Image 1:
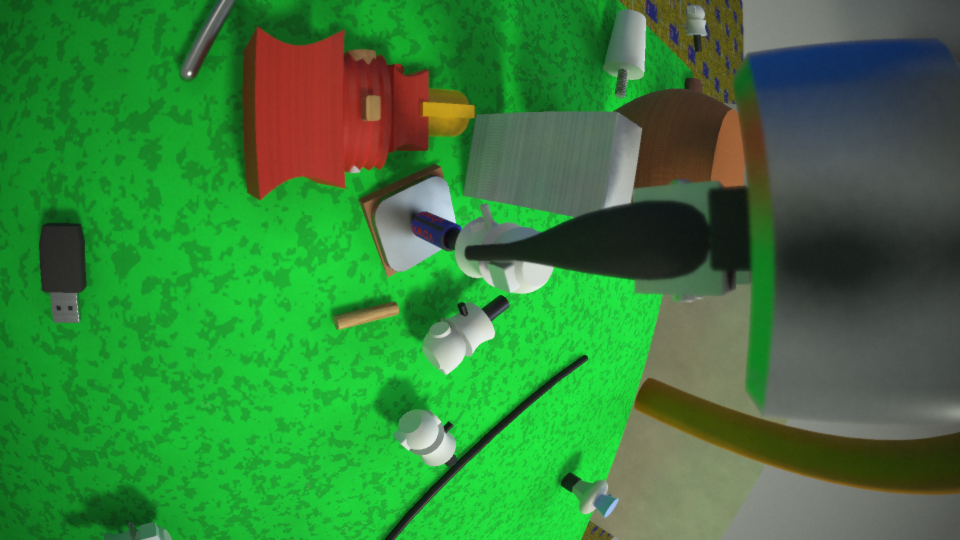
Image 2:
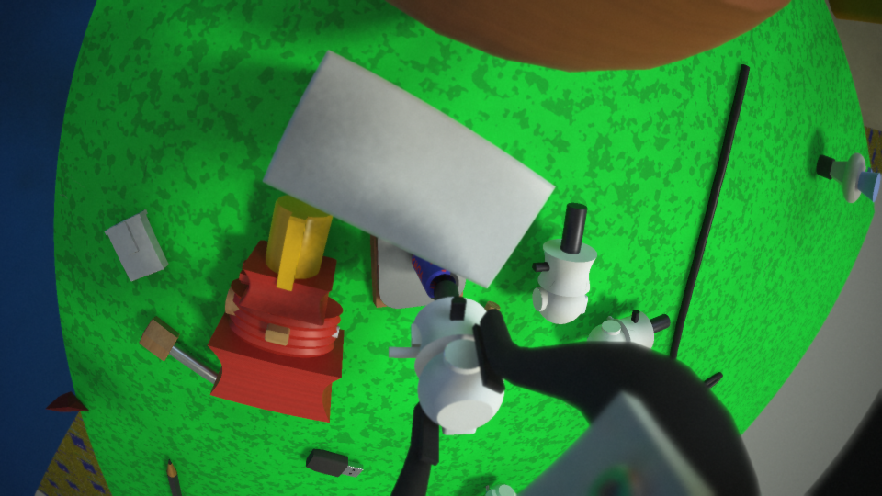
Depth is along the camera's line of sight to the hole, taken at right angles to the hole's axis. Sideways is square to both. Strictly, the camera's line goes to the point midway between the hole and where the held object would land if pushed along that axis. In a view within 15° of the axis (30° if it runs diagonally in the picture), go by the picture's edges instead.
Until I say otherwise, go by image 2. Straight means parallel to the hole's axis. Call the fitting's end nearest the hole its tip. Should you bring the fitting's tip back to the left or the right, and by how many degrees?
The left, 13°
